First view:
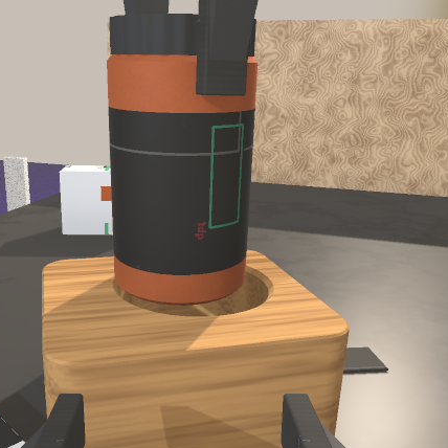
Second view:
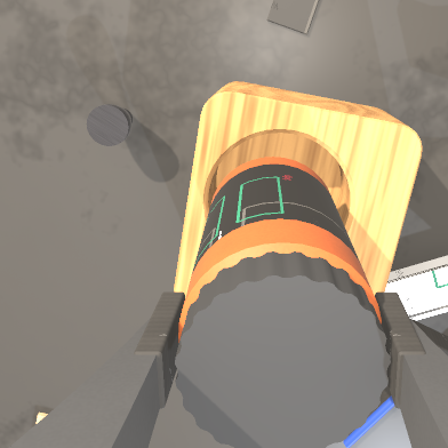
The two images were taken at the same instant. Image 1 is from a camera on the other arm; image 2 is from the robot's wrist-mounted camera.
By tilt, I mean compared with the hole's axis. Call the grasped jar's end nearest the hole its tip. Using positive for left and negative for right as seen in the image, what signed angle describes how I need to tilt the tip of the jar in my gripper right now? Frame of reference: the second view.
-2°
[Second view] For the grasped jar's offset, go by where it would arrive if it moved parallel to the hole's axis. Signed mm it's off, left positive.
3.2 mm
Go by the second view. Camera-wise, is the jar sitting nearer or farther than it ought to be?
farther
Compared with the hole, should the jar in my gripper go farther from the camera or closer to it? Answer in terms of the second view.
It should go closer to the camera.
